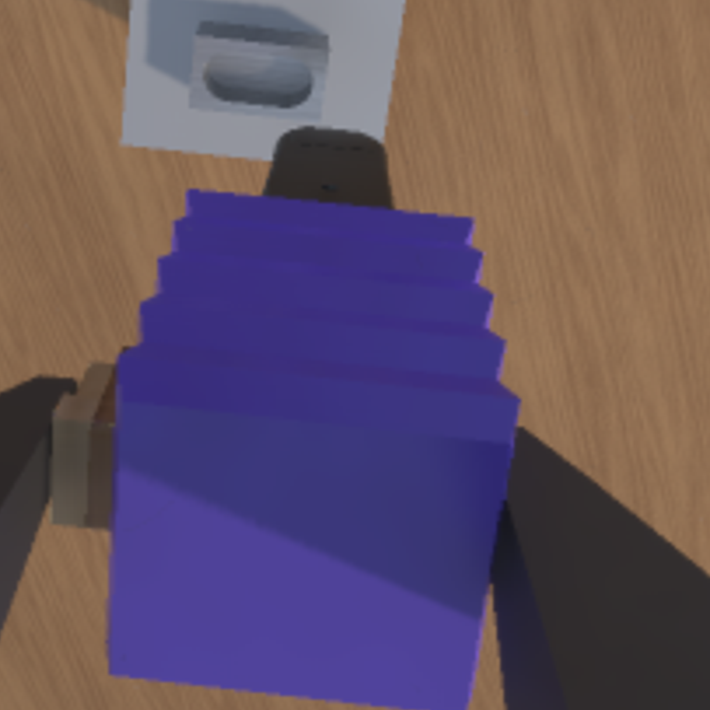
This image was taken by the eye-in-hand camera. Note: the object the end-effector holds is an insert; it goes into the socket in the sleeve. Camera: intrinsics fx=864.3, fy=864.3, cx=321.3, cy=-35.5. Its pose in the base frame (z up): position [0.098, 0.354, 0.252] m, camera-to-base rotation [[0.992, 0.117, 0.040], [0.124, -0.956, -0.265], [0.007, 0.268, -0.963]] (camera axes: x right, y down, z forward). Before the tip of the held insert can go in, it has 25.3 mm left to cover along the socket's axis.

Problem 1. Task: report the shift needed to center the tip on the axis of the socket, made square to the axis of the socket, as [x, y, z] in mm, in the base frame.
[-15.6, 0.7, 0.0]
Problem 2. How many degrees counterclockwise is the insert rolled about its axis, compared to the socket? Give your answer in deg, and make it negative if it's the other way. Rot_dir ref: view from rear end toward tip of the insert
2
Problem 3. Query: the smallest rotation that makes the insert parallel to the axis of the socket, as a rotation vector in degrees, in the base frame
[2, 3, 0]
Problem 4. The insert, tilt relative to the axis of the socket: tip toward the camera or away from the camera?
Away
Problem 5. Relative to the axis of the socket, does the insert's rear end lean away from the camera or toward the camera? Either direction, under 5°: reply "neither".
neither
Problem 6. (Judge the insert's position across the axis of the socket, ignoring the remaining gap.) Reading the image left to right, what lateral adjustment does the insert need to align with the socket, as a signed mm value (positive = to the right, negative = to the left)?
-16 mm
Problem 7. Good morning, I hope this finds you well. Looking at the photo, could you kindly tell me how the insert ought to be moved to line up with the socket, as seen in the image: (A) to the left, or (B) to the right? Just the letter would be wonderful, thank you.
A
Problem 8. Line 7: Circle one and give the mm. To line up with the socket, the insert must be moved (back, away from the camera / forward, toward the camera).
Forward, toward the camera, 2 mm
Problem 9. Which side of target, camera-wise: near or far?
Far.
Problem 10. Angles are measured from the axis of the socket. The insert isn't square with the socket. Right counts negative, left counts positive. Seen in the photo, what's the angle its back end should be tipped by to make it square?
-3°
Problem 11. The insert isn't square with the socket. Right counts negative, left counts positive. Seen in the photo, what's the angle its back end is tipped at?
3°
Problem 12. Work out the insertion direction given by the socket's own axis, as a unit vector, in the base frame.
[0.00, 0.00, -1.00]
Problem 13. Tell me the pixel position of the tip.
(331, 145)
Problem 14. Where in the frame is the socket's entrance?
(258, 79)
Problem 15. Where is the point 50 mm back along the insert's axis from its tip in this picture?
(319, 304)
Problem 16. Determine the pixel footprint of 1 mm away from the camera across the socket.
4.3
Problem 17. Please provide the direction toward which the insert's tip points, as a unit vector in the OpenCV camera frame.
[0.04, -0.22, 0.97]
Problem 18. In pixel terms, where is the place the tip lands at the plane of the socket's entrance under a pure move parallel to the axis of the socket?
(329, 90)
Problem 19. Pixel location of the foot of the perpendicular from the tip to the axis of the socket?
(249, 132)
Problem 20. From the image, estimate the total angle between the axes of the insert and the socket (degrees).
4°
